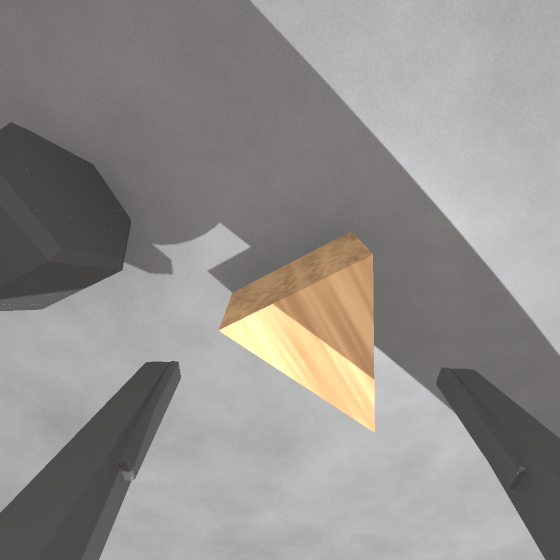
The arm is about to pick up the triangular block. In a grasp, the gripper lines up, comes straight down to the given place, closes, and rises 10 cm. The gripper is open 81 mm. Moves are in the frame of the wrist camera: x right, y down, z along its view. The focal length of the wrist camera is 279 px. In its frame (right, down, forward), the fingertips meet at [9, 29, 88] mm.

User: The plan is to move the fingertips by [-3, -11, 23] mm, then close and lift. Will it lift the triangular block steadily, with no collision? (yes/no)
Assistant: yes
